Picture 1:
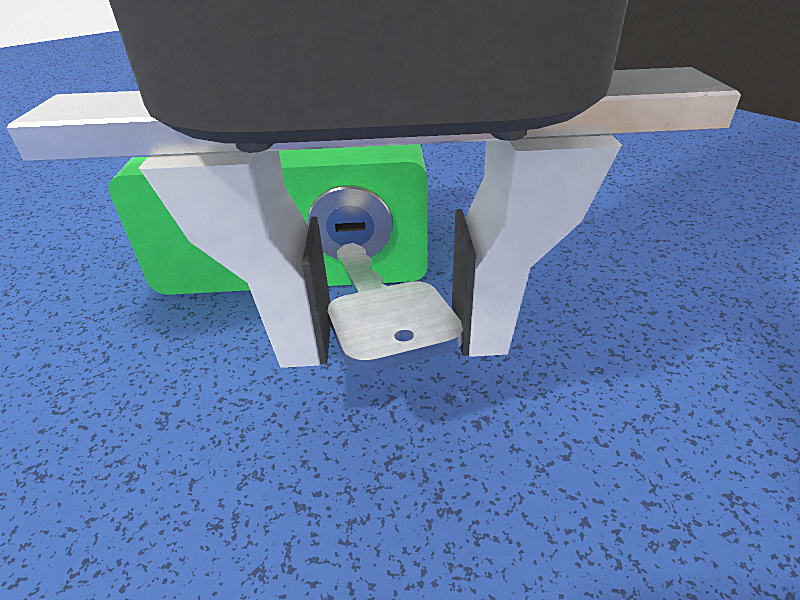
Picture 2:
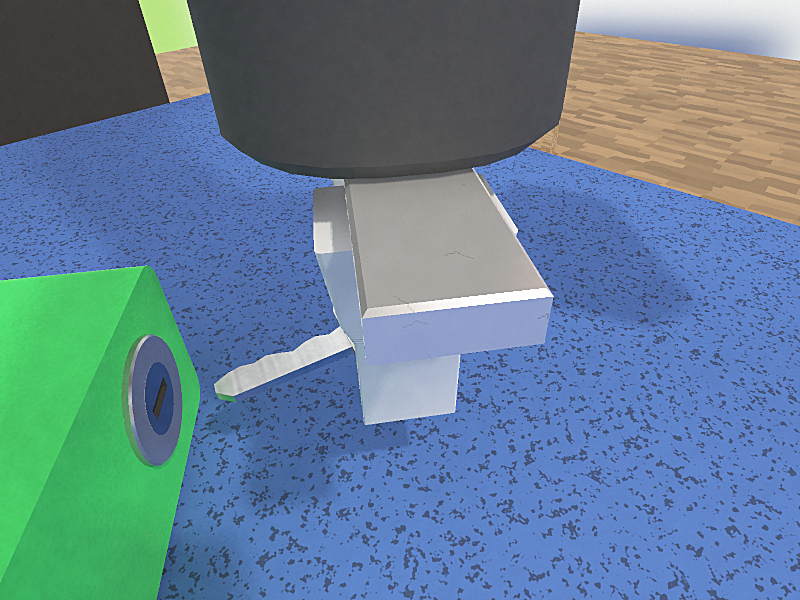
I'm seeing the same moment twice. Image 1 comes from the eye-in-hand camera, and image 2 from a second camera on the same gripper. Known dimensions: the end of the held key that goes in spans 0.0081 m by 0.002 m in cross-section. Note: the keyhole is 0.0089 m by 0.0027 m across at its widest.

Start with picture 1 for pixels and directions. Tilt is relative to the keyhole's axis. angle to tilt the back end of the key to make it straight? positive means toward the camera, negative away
-9°
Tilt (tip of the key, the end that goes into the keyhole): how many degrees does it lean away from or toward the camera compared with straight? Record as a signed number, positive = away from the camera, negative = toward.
9°
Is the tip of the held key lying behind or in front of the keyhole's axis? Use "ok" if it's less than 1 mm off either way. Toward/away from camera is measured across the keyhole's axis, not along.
ok
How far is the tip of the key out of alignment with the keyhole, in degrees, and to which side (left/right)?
15 degrees, left
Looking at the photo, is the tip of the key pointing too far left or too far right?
It's pointing too far left.
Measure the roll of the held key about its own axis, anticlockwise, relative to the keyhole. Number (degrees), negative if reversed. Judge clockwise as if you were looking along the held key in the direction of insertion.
0
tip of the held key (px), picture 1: (349, 246)
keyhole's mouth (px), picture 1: (350, 226)
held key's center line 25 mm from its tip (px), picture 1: (373, 289)
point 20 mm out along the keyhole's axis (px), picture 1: (348, 265)
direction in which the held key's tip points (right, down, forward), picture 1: [-0.32, -0.48, 0.81]
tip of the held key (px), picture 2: (216, 391)
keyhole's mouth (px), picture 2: (160, 398)
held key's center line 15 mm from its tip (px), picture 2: (289, 361)
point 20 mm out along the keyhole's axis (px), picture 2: (264, 384)
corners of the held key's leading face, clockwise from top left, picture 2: (213, 384), (217, 390), (219, 399), (215, 392)
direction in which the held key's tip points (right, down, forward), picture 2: [-0.90, 0.36, -0.24]
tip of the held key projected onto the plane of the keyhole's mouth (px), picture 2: (160, 398)
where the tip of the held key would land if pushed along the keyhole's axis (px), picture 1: (350, 227)
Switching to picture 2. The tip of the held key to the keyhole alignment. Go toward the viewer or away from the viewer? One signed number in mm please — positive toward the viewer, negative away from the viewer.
0.1
